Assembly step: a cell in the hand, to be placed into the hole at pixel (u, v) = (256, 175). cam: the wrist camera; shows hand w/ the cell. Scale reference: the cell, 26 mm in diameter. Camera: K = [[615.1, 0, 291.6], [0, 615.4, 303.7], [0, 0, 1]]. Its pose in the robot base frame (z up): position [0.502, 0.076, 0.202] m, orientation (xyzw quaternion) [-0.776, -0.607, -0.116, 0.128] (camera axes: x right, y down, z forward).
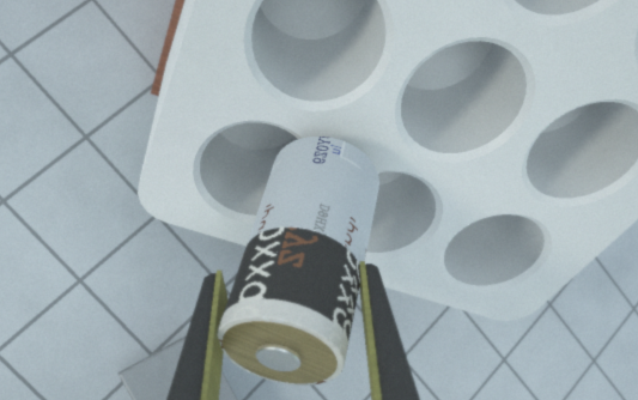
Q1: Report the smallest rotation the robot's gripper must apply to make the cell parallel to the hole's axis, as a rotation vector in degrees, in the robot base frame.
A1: [-11, -8, 8]

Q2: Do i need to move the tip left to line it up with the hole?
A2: yes

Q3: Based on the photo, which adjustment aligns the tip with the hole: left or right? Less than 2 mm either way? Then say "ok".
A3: left

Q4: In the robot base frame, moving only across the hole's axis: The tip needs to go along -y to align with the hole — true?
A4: yes

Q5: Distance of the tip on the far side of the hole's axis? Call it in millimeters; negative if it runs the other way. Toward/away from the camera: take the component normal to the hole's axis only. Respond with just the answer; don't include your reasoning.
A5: -1.7

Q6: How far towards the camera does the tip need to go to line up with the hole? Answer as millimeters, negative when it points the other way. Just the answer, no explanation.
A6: -1.7

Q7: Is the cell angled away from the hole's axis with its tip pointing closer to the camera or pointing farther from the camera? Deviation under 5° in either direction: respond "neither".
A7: closer

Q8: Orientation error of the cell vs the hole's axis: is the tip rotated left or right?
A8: right

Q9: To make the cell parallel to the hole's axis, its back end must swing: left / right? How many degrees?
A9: 13.8° right

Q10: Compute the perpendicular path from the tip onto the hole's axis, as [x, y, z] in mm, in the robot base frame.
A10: [-2.4, -15.4, -7.1]

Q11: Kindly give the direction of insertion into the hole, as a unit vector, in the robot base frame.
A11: [-0.72, 0.38, -0.58]
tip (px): x=325, y=177
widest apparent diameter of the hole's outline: 113 px
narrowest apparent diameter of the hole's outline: 92 px
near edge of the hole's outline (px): x=252, y=126
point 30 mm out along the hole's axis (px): x=253, y=261
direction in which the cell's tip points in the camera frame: [0.22, -0.81, 0.54]
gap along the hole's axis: 3.9 mm
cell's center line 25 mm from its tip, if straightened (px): x=332, y=249
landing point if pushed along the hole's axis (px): x=325, y=168
